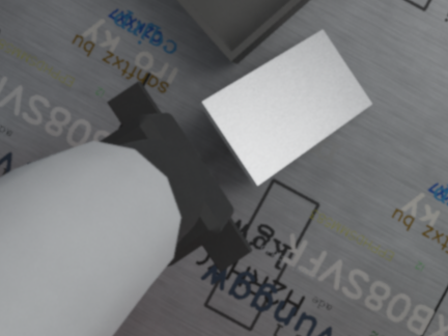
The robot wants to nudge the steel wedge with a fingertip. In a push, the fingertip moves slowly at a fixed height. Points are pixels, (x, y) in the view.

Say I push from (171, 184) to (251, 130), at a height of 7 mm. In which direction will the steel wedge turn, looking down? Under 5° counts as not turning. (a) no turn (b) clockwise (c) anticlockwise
a
